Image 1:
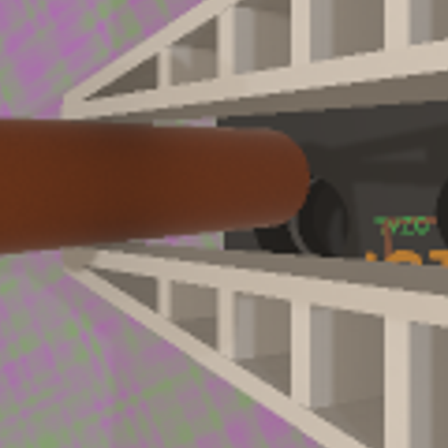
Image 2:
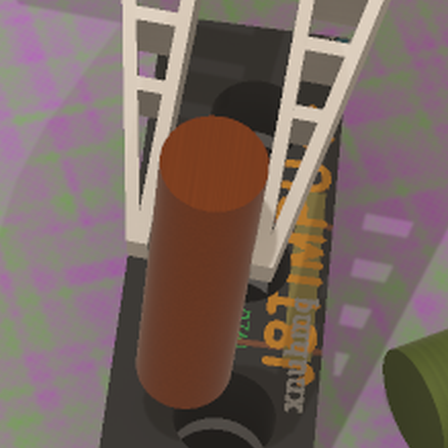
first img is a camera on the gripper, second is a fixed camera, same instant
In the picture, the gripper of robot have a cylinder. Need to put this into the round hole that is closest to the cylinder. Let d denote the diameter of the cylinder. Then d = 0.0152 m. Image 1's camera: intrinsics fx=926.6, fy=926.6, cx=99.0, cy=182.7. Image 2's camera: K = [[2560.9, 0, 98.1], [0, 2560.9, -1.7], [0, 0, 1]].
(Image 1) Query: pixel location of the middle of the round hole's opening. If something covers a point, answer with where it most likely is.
(299, 223)
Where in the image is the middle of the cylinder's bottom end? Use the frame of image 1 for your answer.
(265, 178)
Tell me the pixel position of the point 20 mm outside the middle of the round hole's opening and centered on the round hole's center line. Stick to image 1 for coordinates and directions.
(247, 228)
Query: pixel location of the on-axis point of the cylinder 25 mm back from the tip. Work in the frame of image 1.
(169, 181)
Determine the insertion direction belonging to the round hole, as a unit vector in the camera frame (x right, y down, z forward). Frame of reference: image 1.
[0.57, -0.01, 0.82]
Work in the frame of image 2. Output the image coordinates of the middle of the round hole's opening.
(224, 415)
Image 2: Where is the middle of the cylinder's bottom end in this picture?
(183, 364)
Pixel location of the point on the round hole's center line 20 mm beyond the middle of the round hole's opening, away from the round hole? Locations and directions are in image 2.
(234, 350)
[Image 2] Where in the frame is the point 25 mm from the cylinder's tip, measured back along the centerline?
(194, 293)
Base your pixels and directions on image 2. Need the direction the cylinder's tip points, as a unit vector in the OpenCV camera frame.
[-0.04, 0.55, 0.84]
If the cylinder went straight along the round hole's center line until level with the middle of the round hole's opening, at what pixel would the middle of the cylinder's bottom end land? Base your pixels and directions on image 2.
(178, 407)
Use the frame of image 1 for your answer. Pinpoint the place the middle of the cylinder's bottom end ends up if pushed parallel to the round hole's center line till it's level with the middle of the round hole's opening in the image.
(298, 178)
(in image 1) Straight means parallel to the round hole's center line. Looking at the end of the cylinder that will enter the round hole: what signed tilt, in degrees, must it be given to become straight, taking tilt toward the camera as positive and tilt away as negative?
-6°
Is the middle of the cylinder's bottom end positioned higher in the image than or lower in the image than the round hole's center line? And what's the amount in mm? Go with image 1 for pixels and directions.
8 mm higher
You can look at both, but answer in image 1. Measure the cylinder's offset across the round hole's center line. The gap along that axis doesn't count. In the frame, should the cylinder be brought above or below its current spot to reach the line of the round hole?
Below
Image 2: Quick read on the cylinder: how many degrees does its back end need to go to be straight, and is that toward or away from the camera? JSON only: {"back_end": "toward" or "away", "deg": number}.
{"back_end": "away", "deg": 6}
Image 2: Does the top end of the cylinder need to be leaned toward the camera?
No
